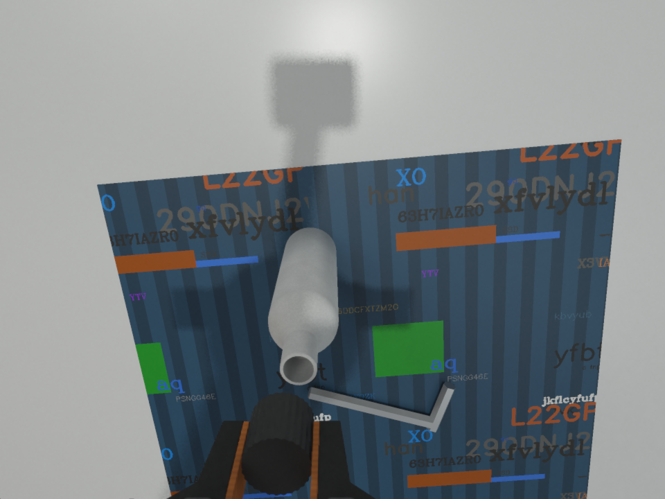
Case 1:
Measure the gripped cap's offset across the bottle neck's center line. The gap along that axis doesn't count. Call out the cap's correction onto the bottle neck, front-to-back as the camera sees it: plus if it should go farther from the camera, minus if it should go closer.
-0.8 mm
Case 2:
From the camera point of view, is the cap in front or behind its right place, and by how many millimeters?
Behind, 0.8 mm
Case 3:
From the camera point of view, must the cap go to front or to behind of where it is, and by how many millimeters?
To front, 0.8 mm
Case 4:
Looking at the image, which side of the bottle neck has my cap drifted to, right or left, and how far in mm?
Left, 3.0 mm
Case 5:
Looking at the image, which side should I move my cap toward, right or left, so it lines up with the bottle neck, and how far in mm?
Right, 3.0 mm
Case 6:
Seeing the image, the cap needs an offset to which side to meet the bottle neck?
The right
